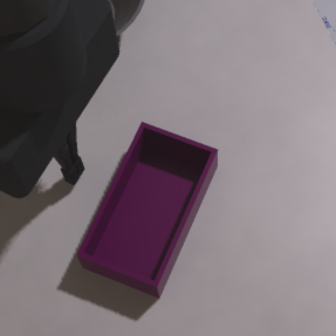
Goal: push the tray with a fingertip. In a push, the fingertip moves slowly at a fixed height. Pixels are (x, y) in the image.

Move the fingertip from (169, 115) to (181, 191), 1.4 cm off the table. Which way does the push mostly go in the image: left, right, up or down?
down

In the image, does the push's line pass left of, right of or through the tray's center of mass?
Right of it

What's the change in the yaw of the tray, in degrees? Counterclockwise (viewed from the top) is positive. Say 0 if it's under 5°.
-17
